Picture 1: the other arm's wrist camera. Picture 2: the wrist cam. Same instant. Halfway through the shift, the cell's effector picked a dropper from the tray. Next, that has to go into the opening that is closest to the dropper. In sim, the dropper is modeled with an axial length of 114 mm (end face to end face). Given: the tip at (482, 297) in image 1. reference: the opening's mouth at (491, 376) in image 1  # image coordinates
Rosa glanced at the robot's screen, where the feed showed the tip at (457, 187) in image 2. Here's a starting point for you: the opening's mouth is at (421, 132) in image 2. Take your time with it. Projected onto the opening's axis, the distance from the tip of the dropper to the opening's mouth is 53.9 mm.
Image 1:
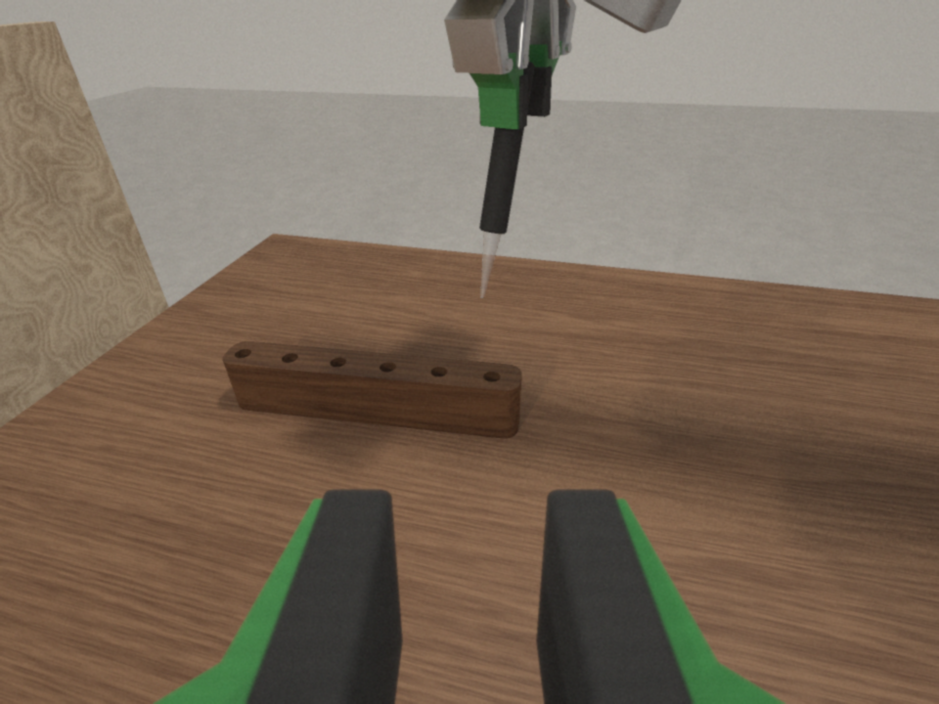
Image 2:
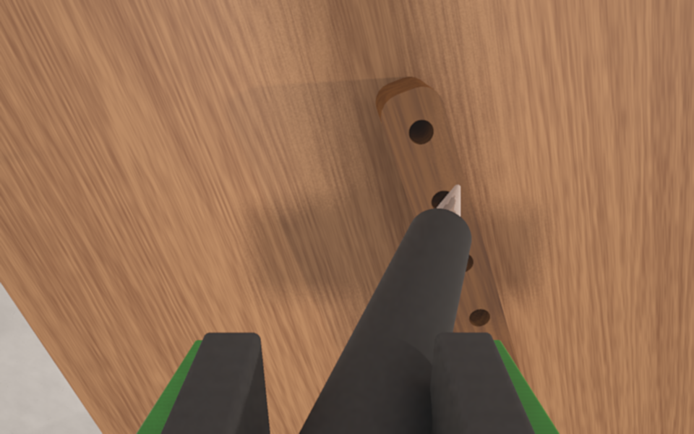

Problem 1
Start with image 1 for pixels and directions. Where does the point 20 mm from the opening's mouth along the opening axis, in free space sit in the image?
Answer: (492, 349)
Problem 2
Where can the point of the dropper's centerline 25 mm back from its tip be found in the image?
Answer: (489, 251)
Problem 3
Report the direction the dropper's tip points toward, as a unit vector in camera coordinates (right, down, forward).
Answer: [-0.15, 0.94, 0.32]
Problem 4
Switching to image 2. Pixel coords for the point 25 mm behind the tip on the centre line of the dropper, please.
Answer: (445, 219)
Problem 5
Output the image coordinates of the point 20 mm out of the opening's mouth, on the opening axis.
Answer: (429, 144)
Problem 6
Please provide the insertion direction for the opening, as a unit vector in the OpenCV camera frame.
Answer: [0.00, -0.39, 0.92]
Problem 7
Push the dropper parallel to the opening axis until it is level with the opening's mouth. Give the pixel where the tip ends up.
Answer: (427, 143)
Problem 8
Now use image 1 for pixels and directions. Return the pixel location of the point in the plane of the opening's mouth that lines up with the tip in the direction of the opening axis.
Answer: (482, 376)
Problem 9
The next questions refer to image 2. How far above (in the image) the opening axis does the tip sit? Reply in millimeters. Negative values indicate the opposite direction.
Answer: -5
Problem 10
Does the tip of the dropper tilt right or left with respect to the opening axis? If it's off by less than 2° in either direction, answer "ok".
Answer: Right
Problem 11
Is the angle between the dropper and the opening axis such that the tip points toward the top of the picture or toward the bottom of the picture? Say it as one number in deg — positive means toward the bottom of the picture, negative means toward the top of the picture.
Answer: 0
